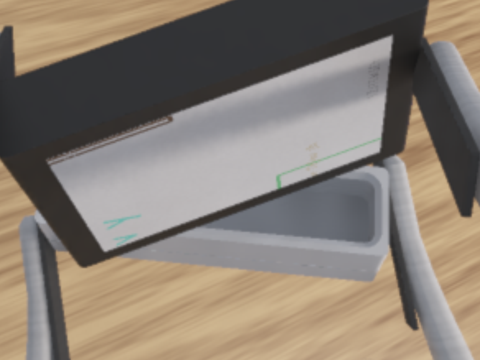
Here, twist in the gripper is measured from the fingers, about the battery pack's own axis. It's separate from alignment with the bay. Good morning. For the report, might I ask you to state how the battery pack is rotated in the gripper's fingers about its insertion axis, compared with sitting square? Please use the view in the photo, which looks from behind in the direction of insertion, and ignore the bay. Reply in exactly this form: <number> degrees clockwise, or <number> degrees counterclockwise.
21.0 degrees counterclockwise

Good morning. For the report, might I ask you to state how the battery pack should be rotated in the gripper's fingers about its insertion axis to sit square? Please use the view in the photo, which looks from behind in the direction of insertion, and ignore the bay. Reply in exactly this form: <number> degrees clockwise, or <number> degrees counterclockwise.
21.0 degrees clockwise

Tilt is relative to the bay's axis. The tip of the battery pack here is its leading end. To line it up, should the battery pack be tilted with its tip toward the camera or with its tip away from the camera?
Tilt it 3.2° with its tip away from the camera.

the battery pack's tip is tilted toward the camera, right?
yes

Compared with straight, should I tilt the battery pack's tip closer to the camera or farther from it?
Farther from the camera.

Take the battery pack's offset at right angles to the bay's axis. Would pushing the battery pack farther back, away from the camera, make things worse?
No

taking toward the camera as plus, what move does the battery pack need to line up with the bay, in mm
-2 mm

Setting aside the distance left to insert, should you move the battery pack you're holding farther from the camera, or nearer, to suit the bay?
Farther

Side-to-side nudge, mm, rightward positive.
-5 mm

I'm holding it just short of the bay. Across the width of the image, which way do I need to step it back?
To the left.

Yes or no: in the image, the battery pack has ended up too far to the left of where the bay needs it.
No

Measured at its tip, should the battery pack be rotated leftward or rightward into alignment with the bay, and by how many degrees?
Leftward, 4.4°

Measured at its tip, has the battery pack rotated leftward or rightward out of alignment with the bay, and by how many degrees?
Rightward, 4.4°

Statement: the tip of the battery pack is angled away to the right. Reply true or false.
true

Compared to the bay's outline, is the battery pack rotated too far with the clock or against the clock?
against
